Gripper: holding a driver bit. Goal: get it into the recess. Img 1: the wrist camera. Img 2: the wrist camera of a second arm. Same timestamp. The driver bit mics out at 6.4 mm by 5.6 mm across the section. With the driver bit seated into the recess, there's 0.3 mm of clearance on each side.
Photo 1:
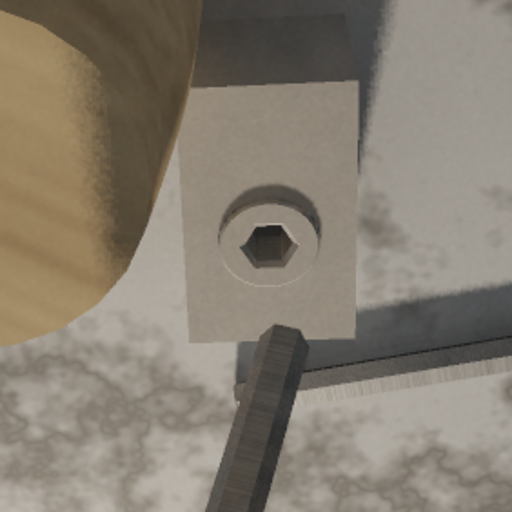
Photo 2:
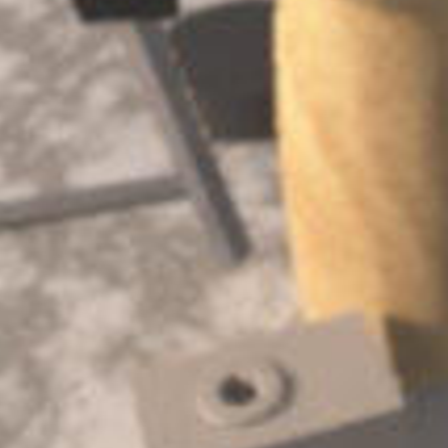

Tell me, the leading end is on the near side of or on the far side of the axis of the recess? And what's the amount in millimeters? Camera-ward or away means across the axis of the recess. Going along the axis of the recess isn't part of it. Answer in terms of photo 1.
Near side, 4.0 mm
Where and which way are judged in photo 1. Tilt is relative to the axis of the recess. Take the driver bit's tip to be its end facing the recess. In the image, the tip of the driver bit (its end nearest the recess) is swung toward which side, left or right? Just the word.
right
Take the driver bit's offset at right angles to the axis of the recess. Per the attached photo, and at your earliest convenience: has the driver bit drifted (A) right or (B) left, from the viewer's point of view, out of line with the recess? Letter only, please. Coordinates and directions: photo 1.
A
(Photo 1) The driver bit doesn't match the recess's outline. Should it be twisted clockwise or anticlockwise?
anticlockwise
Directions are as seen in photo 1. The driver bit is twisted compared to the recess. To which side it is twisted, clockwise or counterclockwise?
Clockwise
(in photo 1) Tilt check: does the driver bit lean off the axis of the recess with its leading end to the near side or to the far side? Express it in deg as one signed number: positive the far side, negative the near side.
-8
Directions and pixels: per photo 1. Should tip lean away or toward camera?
away
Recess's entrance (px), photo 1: (269, 246)
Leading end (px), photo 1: (285, 339)
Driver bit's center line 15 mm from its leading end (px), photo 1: (260, 425)
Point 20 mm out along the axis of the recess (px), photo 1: (275, 324)
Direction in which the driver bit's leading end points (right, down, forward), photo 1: [0.29, -0.64, 0.71]
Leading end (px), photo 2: (237, 257)
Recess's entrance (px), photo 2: (240, 388)
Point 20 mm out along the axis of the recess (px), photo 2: (220, 304)
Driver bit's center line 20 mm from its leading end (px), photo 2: (187, 140)
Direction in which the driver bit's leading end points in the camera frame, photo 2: [0.28, 0.79, 0.54]
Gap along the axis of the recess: 29.3 mm
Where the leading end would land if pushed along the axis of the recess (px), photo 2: (264, 386)
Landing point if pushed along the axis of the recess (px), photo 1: (275, 221)
